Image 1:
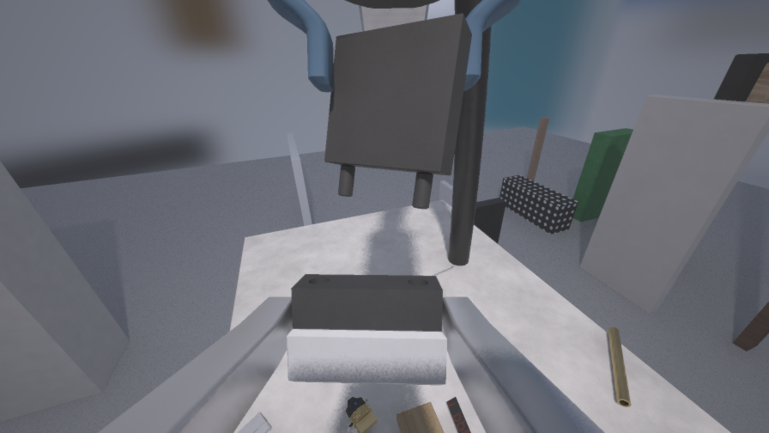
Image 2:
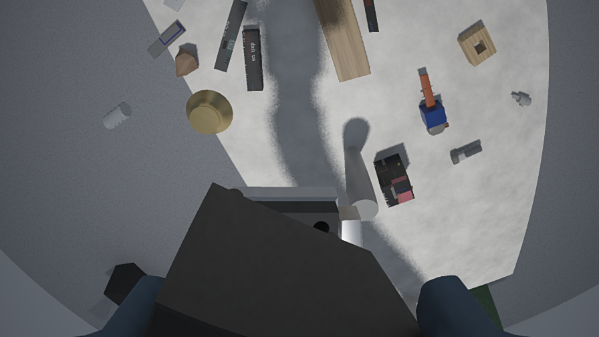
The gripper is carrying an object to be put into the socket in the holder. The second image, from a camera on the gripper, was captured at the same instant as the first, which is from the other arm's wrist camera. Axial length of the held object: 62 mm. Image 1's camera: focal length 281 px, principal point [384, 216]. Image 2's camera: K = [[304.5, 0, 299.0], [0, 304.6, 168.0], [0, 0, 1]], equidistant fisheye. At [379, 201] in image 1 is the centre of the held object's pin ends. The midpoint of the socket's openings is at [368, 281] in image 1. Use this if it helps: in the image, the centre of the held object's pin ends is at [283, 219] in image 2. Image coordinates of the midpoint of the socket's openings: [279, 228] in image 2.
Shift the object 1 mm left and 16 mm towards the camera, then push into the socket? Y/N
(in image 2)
No. That move goes the wrong way. Tilt the object's tail end 6.8 degrees left, pivoting on its tip. Turn it 27.9 degrees counterclockwise, as seen from its tail end. Move the object 1 mm left and 16 mm away from the camera. Then push it straight in.

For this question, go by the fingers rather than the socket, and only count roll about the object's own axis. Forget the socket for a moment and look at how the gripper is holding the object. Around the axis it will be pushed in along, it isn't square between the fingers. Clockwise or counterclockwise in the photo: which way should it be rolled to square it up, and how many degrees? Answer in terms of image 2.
counterclockwise, 27.9 degrees

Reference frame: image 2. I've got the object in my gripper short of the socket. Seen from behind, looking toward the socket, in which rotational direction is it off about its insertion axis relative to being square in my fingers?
Clockwise
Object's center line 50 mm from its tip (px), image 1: [395, 69]
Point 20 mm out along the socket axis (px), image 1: [368, 225]
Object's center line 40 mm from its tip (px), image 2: [298, 297]
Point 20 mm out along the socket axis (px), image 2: [276, 252]
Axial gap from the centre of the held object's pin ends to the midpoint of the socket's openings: 27 mm
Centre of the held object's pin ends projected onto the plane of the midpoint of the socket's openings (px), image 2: [287, 192]
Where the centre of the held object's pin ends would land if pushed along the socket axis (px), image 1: [379, 268]
